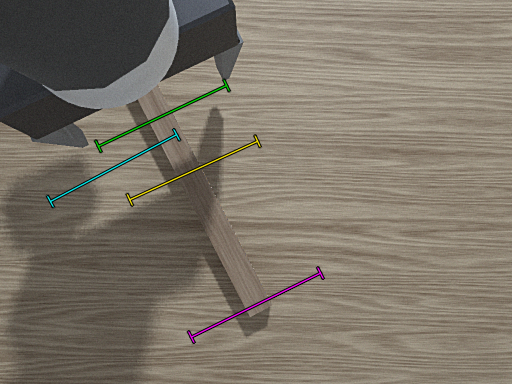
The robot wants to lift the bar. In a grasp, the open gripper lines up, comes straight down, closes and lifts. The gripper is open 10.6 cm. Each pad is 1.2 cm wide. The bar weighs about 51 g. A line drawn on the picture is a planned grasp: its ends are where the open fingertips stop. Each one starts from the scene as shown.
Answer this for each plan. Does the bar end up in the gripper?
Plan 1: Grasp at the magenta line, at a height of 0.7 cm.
Yes.
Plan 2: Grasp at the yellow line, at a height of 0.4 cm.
Yes.
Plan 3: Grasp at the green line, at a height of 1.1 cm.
Yes.
